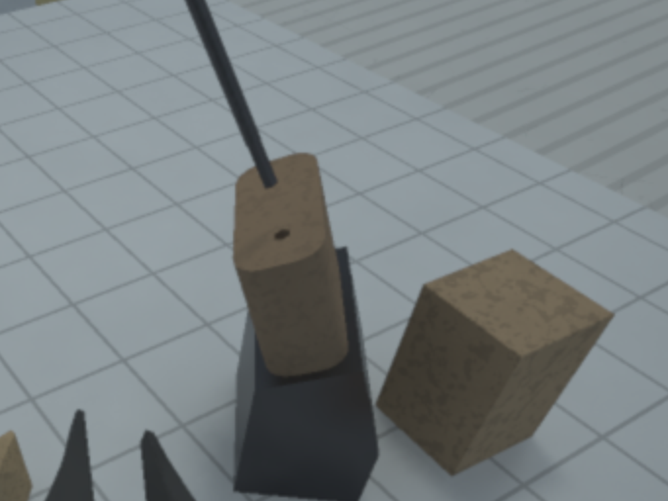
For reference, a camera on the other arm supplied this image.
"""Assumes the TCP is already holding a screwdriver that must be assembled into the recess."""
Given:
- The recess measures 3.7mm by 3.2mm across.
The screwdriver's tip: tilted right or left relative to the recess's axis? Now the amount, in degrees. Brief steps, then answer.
Tip at (271, 184)
30 mm back along its center line: (212, 43)
If it were straight, that would be at (233, 36)
The difference has a component of 22.5 px left
At about 5.91 px/mm, that's 22.5 / 5.91 = 3.8 mm
Its back end leans asin(3.8 / 30) = 7° that way, so its tip points right
Final answer: Right, 7 degrees
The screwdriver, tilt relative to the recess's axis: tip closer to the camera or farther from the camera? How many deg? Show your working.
If it were straight, the screwdriver would be seen about 61° from end-on
It's seen about 64° from end-on
Its back end leans 64 - 61 = 3° farther from the camera, so its tip points closer to the camera
Final answer: Closer, 3 degrees
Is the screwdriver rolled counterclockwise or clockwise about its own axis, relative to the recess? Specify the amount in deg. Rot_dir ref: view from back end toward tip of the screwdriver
Unclear from this view: somewhere between 34 degrees clockwise and 19 degrees counterclockwise. A closer look or another angle would help.
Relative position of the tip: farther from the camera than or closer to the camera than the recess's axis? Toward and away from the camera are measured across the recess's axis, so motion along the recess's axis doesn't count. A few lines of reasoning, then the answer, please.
Tip at (271, 184), recess at (281, 234)
Gap along the axis ≈ 9.8 mm
Pushed straight in, it lands at (281, 224)
Its miss has a component of 9.3 px farther from the camera
Scale that way ≈ 2.57 px/mm
Offset = 9.3 / 2.57 = 3.6 mm
Final answer: Farther
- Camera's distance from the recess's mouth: 16.4 cm
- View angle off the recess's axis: 57 degrees
